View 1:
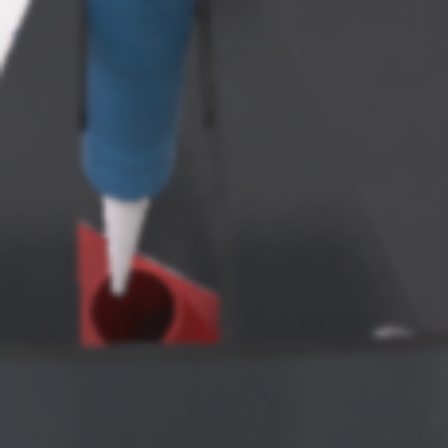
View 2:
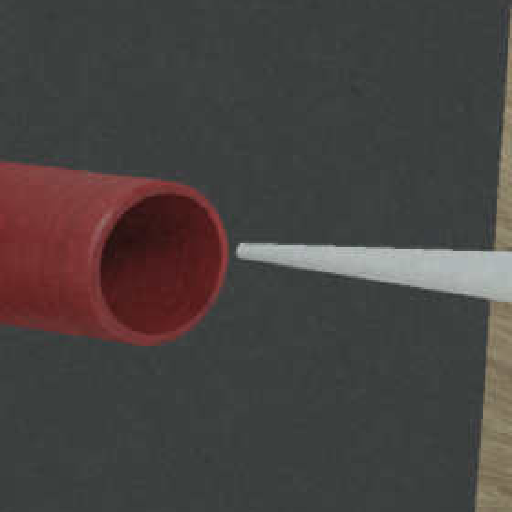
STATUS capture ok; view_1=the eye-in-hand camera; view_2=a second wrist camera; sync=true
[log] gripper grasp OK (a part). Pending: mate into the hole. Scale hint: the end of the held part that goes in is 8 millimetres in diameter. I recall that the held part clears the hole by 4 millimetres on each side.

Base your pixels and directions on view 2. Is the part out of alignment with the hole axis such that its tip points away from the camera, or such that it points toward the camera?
toward

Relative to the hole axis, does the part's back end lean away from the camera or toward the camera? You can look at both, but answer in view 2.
away

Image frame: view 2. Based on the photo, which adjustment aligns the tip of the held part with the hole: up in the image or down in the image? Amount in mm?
down, 3 mm

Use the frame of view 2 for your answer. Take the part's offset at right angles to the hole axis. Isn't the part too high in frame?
Yes
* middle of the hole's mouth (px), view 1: [133, 310]
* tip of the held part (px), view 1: [118, 289]
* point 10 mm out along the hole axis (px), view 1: [123, 301]
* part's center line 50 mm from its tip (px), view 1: [129, 150]
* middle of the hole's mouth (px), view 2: [164, 263]
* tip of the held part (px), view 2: [240, 250]
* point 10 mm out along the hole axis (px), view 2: [241, 274]
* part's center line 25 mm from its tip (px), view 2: [473, 273]
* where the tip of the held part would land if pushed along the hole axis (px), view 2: [173, 241]
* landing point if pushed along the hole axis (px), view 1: [127, 297]

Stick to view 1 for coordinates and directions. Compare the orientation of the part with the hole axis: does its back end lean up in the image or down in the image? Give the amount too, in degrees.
up, 12°

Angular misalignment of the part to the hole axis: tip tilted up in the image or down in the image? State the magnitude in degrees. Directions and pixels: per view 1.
down, 12°
